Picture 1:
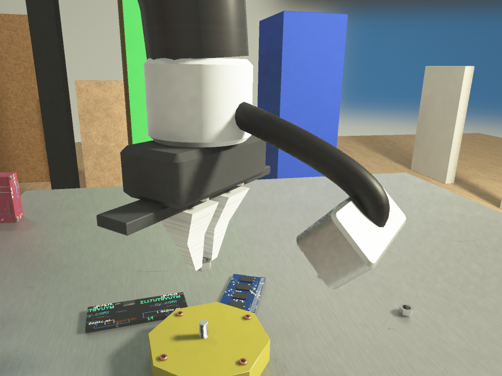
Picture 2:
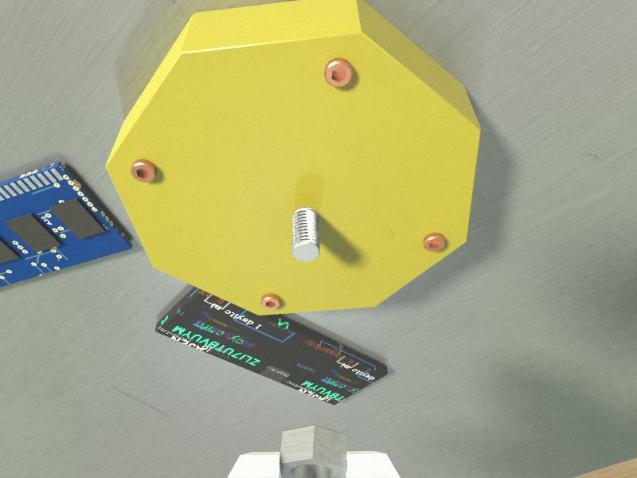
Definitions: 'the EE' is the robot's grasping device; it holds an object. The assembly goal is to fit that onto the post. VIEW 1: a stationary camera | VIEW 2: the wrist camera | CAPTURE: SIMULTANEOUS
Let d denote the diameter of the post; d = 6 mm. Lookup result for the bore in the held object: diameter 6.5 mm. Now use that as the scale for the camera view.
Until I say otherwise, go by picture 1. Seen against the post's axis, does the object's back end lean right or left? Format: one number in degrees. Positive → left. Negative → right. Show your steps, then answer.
Leading end at (202, 268)
10 mm back along its center line: (202, 252)
If it were straight, that would be at (202, 253)
The difference has a component of 0.1 px right
At about 1.64 px/mm, that's 0.1 / 1.64 = 0.1 mm
Its back end leans asin(0.1 / 10) = 1° that way, so its leading end points left
Answer: -1
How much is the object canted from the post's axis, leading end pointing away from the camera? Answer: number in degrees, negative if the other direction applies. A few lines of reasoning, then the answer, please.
Leading end at (202, 268)
10 mm back along its center line: (202, 252)
If it were straight, that would be at (202, 253)
The difference has a component of 0.6 px farther from the camera
At about 0.73 px/mm, that's 0.6 / 0.73 = 0.8 mm
Its back end leans asin(0.8 / 10) = 5° that way, so its leading end points closer to the camera
Answer: -5
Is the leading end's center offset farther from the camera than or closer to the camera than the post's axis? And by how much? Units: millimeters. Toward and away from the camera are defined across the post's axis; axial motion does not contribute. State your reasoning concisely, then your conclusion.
Picture 1: leading end at (202, 268), post at (203, 322)
Picture 2: leading end at (314, 438), post at (305, 252)
Let g be the gap along the axis, d the offset away from picture 1's camera, and s the offset to the right in picture 1
s ≈ 0.2 mm
In picture 1 it looks 32.0 mm out along the axis: 0.81 g + 0.59 d = 32.0
In picture 2 it looks 1.3 mm across the axis (right is positive): -0.77 d - 0.64 s = 1.3
Solving: g = 40.9 mm, d = -1.9 mm
Answer: 1.9 mm closer
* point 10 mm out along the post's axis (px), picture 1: (203, 309)
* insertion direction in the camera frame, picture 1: [-0.02, 0.96, 0.29]
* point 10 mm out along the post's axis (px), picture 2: (306, 289)
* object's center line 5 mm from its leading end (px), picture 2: (312, 471)
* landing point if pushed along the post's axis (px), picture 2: (312, 248)
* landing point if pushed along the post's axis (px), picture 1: (203, 323)
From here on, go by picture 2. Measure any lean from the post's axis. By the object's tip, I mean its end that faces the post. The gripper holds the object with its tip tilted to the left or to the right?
The tip is tilted to the right.
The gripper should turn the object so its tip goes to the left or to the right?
So the tip goes to the left.
